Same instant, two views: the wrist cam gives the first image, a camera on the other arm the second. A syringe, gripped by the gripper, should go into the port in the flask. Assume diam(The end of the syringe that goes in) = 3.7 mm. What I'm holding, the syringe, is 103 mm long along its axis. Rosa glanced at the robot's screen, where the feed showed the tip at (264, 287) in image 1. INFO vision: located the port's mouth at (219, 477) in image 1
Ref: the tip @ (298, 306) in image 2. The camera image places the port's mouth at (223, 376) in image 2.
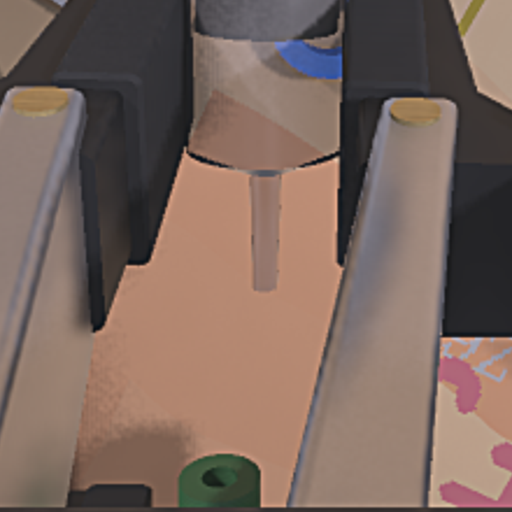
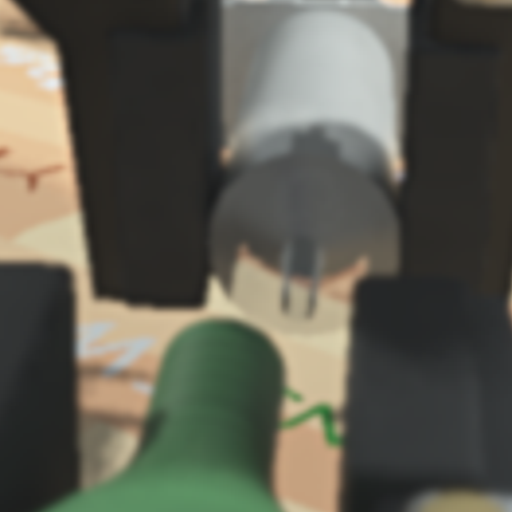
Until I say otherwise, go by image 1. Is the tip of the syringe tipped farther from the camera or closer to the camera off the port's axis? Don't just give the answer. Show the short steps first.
Tip at (264, 287)
30 mm back along its center line: (267, 42)
If it were straight, that would be at (269, 45)
The difference has a component of 3.3 px farther from the camera
At about 1.99 px/mm, that's 3.3 / 1.99 = 1.7 mm
Its tail end leans asin(1.7 / 30) = 3° that way, so its tip points closer to the camera
=> Closer

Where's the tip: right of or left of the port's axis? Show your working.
Tip at (264, 287), port at (219, 477)
Gap along the axis ≈ 23.0 mm
Pushed straight in, it lands at (261, 459)
Its miss has a component of 41.4 px right
Scale that way ≈ 8.29 px/mm
Offset = 41.4 / 8.29 = 5.0 mm
=> Right

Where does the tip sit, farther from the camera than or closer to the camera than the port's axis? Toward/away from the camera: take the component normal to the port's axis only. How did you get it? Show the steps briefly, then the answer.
Image 1: tip at (264, 287), port at (219, 477)
Image 2: tip at (298, 306), port at (223, 376)
Let g be the gap along the axis, d the offset away from image 1's camera, and s the offset to the right in image 1
s ≈ 5.0 mm
In image 1 it looks 20.9 mm out along the axis: 0.84 g + 0.55 d - 0.01 s = 20.9
In image 2 it looks 7.3 mm out along the axis: 0.43 g - 0.9 d + 0.07 s = 7.3
Solving: g = 22.8 mm, d = 3.2 mm
=> Farther
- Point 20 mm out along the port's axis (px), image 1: (221, 323)
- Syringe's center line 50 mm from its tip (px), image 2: (313, 155)
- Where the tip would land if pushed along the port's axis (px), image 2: (283, 422)

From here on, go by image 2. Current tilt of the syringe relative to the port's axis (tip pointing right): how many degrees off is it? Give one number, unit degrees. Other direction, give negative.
0
